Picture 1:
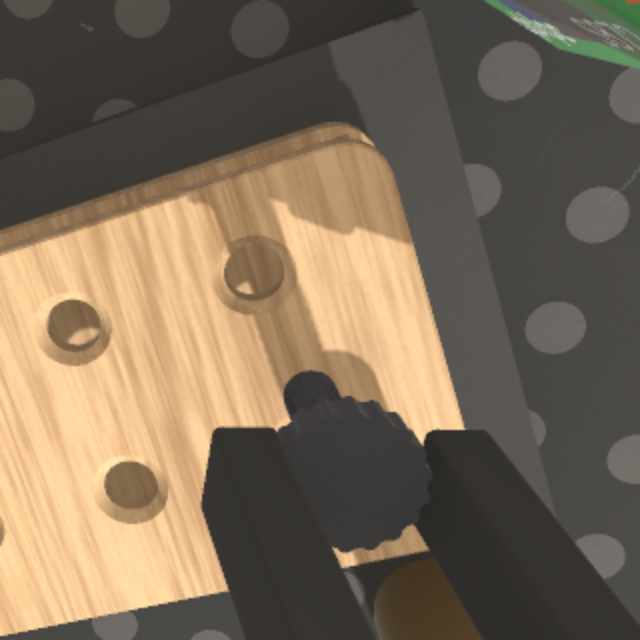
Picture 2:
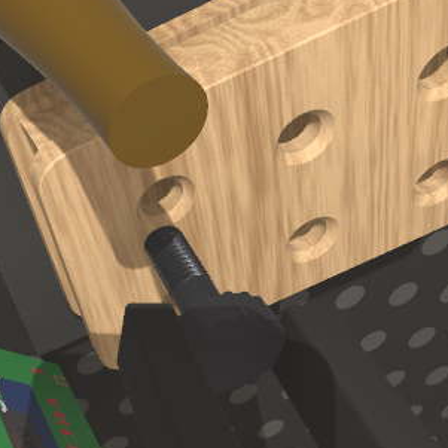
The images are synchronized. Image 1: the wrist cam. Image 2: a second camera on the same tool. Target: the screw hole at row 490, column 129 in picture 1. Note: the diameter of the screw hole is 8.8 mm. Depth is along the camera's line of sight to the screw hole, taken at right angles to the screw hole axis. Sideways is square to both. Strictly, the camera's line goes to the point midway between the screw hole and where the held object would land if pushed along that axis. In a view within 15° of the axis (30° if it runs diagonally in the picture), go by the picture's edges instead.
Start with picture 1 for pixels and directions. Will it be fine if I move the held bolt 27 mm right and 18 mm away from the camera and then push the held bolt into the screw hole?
No. That move goes the wrong way. Swing the held bolt's rear end 6° left, pivoting on its tip. Move the held bolt 27 mm left and 18 mm away from the camera. Then guide it straight in.
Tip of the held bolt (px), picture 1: (309, 393)
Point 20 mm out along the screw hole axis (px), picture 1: (118, 548)
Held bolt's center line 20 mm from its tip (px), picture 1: (333, 447)
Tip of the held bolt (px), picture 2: (162, 240)
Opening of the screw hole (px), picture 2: (305, 138)
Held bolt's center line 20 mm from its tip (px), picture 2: (203, 309)
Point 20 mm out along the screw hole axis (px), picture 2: (374, 197)
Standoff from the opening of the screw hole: 1 mm
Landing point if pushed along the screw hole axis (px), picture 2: (161, 238)
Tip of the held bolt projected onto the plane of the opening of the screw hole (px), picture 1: (308, 392)
